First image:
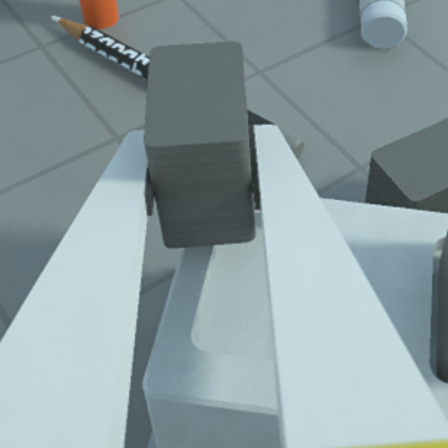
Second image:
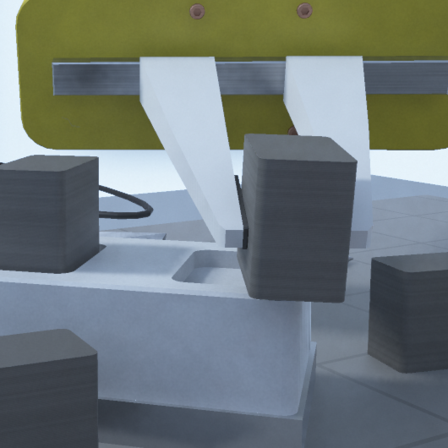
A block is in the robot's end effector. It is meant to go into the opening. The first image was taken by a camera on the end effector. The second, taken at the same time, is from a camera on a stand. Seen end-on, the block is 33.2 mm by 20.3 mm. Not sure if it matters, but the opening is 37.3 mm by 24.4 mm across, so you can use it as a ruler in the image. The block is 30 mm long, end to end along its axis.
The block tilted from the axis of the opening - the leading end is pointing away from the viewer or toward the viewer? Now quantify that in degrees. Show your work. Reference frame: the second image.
If it were straight, the block would be seen about 76° from end-on
It's seen about 73° from end-on
Its upper end leans 76 - 73 = 3° toward the viewer, so its leading end points away from the viewer
Final answer: 3 deg away
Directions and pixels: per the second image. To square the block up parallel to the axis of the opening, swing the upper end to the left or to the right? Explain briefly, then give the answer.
Leading end at (286, 277)
30 mm back along its center line: (296, 147)
If it were straight, that would be at (290, 146)
The difference has a component of 6.2 px to the right
At about 4.59 px/mm, that's 6.2 / 4.59 = 1.4 mm
Its upper end leans asin(1.4 / 30) = 3° that way, so its leading end points to the left
Final answer: left
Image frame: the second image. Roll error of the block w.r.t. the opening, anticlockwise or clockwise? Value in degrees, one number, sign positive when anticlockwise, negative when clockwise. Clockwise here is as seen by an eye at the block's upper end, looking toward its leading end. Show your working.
Across its leading end, its midline runs from (242, 275) to (331, 279)
Matched to the opening, that would run from (242, 272) to (332, 282)
So it's rolled about 13° anticlockwise
Final answer: 13
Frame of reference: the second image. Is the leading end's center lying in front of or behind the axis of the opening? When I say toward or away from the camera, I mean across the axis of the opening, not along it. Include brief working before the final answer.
The second image: leading end at (286, 277), opening at (230, 266)
The first image: leading end at (209, 191), opening at (261, 280)
Let g be the gap along the axis, d the offset away from the second image's camera, and s the offset to the right in the second image
s ≈ 13.5 mm
In the second image it looks -2.0 mm out along the axis: 0.97 g + 0.23 d - 0.01 s = -2.0
In the first image it looks 20.7 mm out along the axis: 0.57 g - 0.82 d + 0.06 s = 20.7
Solving: g = 3.3 mm, d = -22.0 mm
Final answer: in front
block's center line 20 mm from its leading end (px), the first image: (200, 127)
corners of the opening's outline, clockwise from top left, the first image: (223, 208), (326, 221), (305, 364), (186, 348)
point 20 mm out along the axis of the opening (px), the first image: (260, 223)
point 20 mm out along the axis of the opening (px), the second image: (231, 189)
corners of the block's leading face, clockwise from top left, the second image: (235, 254), (318, 258), (346, 303), (249, 299)
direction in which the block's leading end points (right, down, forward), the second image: [-0.03, 0.97, 0.22]
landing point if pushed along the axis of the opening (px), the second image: (286, 291)
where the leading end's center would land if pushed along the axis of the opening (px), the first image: (209, 200)
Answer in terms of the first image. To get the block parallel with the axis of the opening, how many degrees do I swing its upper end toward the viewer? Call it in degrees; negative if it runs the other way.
4
